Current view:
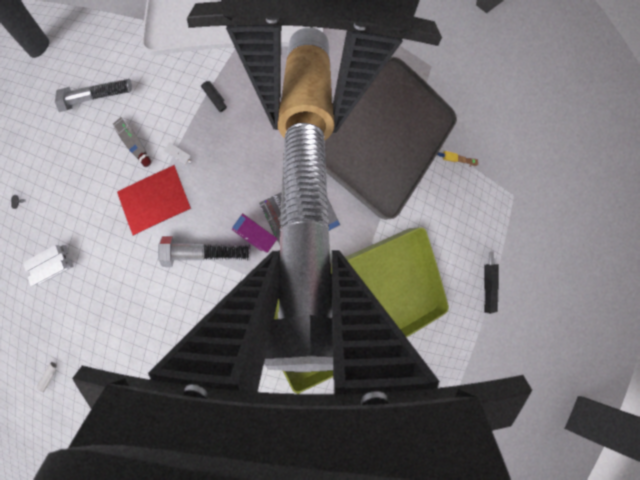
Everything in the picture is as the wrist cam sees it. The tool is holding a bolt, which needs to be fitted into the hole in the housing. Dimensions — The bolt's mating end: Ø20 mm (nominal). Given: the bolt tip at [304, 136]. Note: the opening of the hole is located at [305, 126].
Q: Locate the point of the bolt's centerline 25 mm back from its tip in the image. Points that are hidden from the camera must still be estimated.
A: [304, 175]
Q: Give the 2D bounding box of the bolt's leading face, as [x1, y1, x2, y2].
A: [286, 123, 322, 149]
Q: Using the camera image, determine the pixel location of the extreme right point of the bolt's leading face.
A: [322, 137]
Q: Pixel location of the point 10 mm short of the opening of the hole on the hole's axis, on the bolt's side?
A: [305, 139]
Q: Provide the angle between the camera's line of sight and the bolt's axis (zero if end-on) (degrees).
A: 44°
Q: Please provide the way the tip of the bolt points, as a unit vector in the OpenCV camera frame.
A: [-0.03, -0.89, 0.46]
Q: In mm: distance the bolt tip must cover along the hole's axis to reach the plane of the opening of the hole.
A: 12 mm
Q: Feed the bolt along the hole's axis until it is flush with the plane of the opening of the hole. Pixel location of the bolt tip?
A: [304, 121]
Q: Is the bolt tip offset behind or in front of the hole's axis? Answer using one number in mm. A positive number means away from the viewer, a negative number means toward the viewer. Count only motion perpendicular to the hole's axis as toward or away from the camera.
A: -4
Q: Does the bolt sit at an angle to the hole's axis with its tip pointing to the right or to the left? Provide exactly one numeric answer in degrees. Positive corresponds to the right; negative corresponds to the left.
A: -1
